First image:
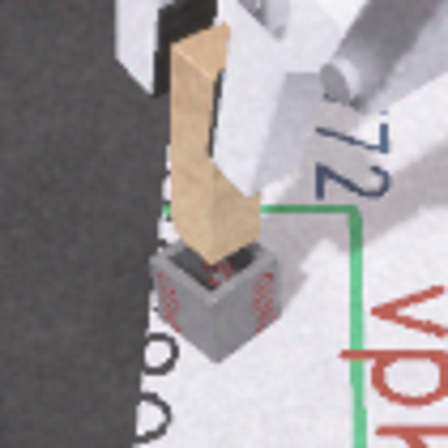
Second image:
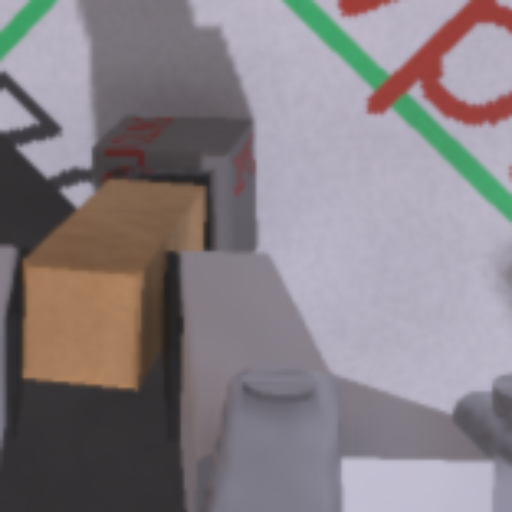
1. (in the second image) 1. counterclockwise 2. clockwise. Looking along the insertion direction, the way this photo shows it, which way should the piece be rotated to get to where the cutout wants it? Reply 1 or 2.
1
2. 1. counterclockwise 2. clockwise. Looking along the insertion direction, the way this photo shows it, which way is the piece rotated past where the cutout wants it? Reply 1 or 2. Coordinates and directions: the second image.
2
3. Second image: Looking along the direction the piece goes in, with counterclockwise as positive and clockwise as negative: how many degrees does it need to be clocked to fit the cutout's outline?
3.3°
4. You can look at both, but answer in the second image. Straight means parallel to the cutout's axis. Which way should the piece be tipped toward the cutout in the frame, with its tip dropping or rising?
rising
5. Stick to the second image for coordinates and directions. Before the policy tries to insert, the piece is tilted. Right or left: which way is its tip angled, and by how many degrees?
Left, 2.7 degrees
